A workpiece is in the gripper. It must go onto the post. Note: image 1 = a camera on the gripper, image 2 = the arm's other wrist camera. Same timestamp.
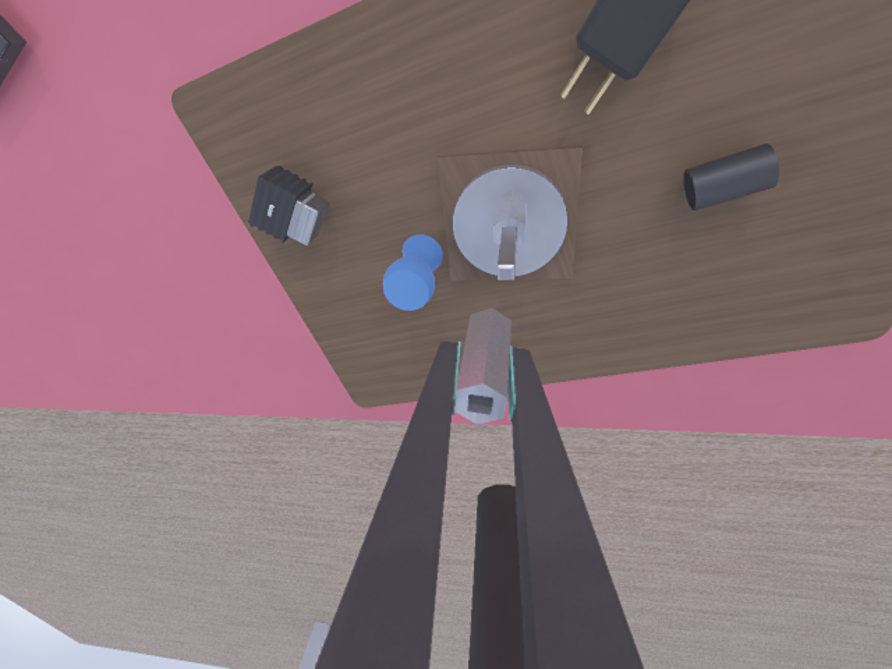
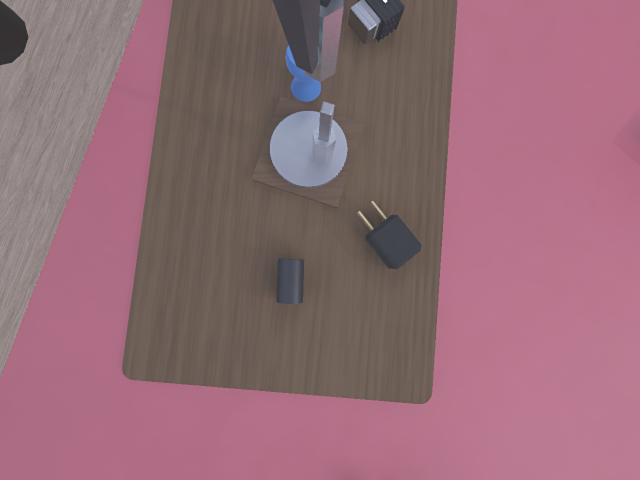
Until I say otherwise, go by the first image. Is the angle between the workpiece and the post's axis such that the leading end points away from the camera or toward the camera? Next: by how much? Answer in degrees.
0°

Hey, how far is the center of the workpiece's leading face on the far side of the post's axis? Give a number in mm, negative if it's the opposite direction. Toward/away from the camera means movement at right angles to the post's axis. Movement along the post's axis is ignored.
7.3

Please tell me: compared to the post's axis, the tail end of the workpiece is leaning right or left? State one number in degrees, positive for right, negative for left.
0

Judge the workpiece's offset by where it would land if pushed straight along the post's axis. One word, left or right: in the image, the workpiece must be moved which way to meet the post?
right

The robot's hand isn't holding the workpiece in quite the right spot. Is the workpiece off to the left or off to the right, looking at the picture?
It's off to the left.

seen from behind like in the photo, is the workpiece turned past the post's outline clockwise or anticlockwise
clockwise

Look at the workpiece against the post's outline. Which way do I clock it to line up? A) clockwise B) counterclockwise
B
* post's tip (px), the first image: [505, 273]
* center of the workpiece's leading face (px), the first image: [489, 326]
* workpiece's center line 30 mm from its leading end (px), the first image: [482, 388]
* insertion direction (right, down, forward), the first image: [0.15, -0.59, 0.79]
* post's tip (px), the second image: [327, 107]
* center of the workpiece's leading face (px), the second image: [319, 65]
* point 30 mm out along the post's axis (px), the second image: [331, 72]
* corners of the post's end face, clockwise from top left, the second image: [324, 101], [333, 104], [330, 113], [321, 110]
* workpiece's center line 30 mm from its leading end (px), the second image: [321, 11]
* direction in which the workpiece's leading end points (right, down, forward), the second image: [-0.03, 0.07, 1.00]
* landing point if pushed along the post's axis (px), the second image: [318, 95]
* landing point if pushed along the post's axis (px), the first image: [494, 289]
